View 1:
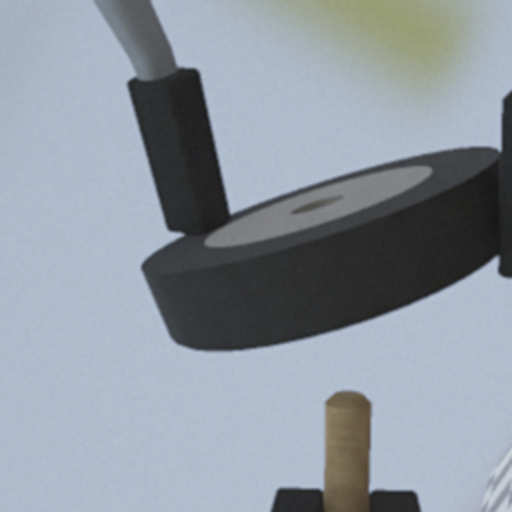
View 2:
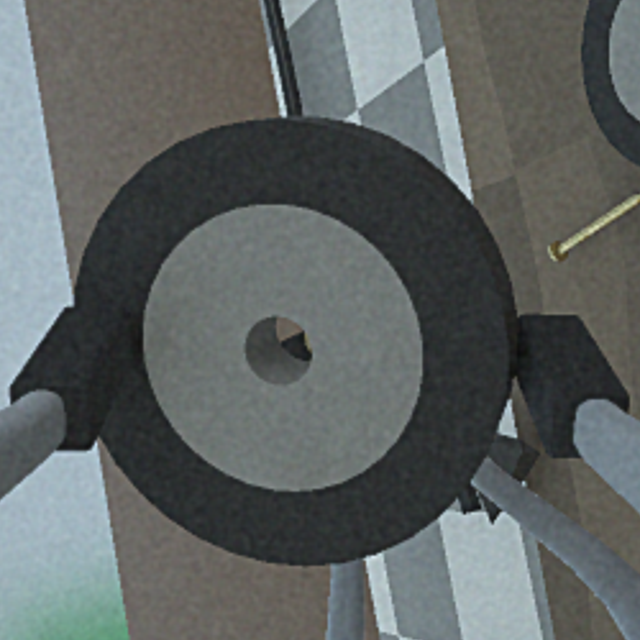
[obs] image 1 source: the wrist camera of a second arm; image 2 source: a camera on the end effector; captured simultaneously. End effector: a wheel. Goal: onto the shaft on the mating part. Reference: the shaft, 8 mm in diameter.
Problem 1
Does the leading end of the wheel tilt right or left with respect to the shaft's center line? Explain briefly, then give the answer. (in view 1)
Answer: Leading end at [340, 277]
10 mm back along its center line: [321, 217]
If it were straight, that would be at [341, 213]
The difference has a component of 19.7 px left
At about 6.35 px/mm, that's 19.7 / 6.35 = 3.1 mm
Its tail end leans asin(3.1 / 10) = 18° that way, so its leading end points right
Final answer: right
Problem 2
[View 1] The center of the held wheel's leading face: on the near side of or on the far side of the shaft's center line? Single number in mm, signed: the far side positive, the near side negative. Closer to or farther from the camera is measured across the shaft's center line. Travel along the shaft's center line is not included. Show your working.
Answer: Leading end at [340, 277], shaft at [348, 394]
Gap along the axis ≈ 19.1 mm
Pushed straight on, it lands at [338, 392]
Its miss has a component of 2.1 px to the far side
Scale that way ≈ 1.5 px/mm
Offset = 2.1 / 1.5 = 1.4 mm
Final answer: 1.4
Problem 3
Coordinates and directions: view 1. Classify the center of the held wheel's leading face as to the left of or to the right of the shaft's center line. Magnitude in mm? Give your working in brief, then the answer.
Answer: Leading end at [340, 277], shaft at [348, 394]
Gap along the axis ≈ 19.1 mm
Pushed straight on, it lands at [338, 392]
Its miss has a component of 9.7 px left
Scale that way ≈ 5.9 px/mm
Offset = 9.7 / 5.9 = 1.6 mm
Final answer: left, 1.6 mm
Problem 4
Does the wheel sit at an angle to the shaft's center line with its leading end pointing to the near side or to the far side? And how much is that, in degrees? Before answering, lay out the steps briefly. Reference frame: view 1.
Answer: If it were straight, the wheel would be seen about 84° from end-on
It's seen about 77° from end-on
Its tail end leans 84 - 77 = 7° to the near side, so its leading end points to the far side
Final answer: far side, 7 deg
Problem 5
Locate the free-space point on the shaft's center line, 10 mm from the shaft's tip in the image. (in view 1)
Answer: [349, 335]
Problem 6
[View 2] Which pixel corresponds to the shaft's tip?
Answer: [330, 336]
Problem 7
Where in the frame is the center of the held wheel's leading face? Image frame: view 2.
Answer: [306, 329]
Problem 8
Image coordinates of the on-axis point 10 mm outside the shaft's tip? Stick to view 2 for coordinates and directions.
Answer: [326, 334]
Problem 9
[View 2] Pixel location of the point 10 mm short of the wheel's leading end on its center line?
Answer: [283, 347]
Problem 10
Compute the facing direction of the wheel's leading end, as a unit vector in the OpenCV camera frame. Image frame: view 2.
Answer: [0.25, -0.18, 0.95]
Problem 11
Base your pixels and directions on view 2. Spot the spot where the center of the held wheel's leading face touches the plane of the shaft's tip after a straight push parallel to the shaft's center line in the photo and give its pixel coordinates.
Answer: [316, 332]
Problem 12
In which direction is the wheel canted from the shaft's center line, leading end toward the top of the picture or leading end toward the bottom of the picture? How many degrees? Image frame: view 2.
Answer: up, 14 deg
